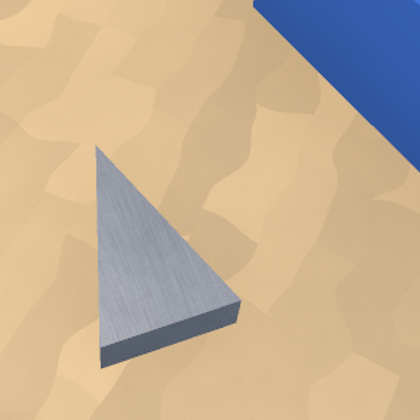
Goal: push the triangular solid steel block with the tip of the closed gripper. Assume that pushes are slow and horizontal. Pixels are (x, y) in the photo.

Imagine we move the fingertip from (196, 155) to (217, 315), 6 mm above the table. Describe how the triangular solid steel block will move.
It slides, and turns clockwise by about 20° (seen from above).
